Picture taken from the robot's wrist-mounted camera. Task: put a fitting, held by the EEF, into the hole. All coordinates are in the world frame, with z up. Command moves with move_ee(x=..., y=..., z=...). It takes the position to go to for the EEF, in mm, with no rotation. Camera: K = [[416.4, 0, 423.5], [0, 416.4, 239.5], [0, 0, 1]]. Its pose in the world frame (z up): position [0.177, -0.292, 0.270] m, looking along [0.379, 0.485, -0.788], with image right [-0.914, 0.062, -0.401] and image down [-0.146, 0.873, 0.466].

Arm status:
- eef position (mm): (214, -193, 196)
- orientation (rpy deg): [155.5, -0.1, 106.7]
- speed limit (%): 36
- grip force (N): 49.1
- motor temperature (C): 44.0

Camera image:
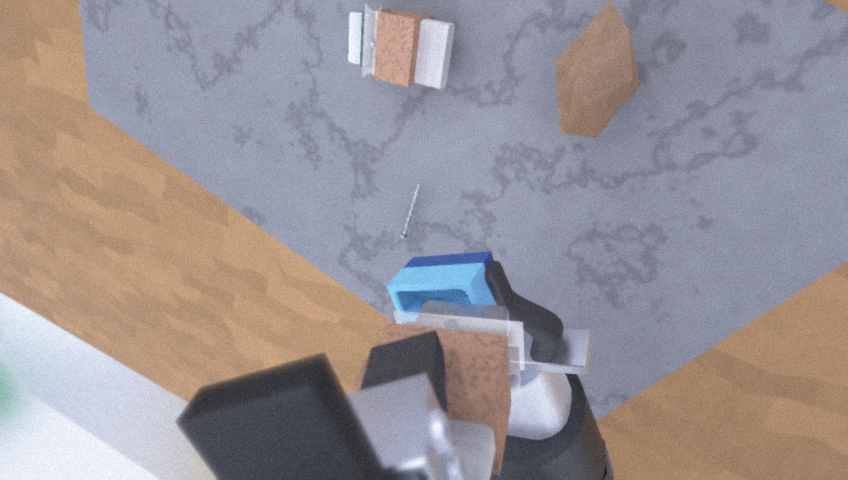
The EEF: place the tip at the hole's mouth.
move_ee(x=230, y=-190, z=191)
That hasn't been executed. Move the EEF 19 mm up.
move_ee(x=214, y=-193, z=215)
